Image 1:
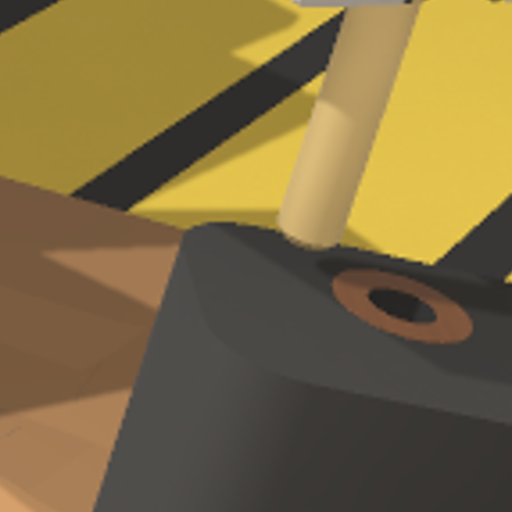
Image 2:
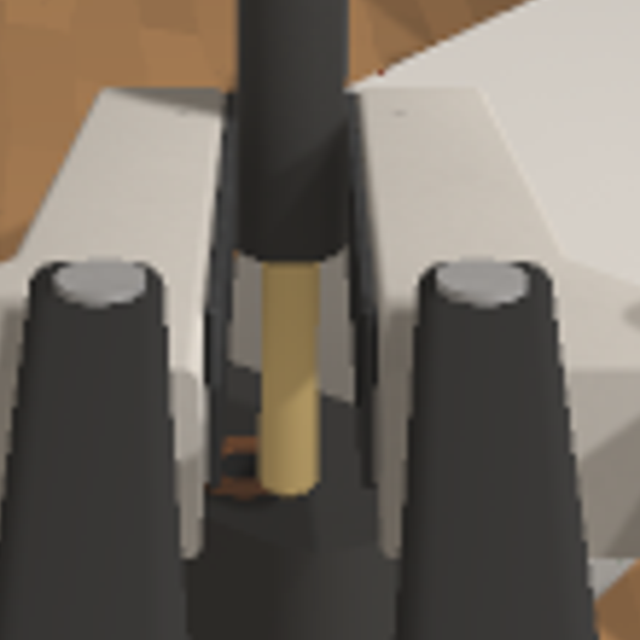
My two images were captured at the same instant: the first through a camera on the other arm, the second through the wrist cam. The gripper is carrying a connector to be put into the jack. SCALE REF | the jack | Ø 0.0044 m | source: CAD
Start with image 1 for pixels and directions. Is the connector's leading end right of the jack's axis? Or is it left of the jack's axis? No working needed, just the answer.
left
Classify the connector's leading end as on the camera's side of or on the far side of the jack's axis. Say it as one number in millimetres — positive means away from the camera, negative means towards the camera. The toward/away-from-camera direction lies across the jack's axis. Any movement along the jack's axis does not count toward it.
+0.8
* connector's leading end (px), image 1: (305, 239)
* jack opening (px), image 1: (402, 306)
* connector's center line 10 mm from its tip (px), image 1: (356, 88)
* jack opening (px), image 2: (245, 465)
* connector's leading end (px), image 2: (288, 486)
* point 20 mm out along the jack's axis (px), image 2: (245, 205)
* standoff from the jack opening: 1.6 mm
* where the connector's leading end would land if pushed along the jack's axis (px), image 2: (288, 508)
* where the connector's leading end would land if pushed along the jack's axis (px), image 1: (297, 263)
